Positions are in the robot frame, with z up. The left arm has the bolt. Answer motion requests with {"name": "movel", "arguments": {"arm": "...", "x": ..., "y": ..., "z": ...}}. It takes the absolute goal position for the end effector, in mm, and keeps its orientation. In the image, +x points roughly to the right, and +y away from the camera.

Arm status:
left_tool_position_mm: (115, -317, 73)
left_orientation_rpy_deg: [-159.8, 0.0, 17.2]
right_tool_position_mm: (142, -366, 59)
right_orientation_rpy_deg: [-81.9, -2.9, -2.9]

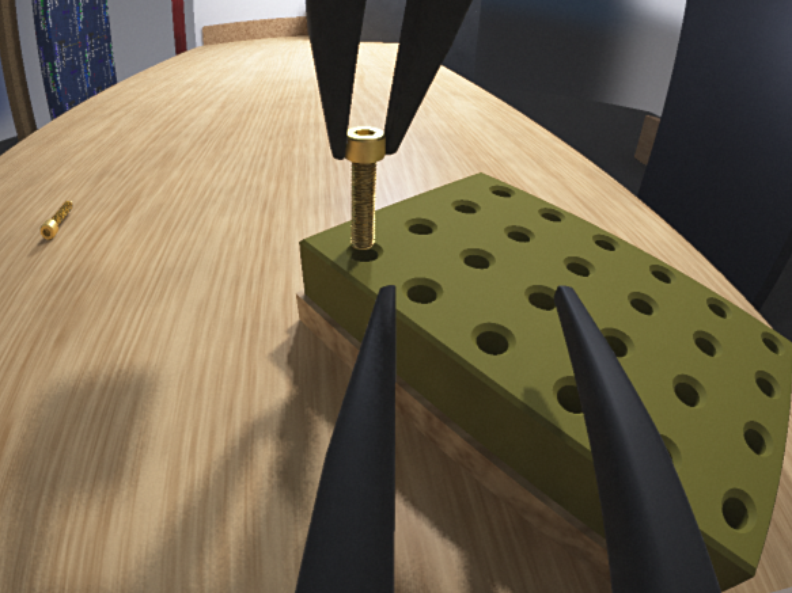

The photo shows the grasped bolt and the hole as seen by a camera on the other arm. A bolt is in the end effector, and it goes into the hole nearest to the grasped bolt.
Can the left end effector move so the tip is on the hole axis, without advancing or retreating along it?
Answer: {"name": "movel", "arguments": {"arm": "left", "x": 116, "y": -320, "z": 73}}

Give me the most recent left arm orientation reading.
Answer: [-159.8, 0.0, 17.2]
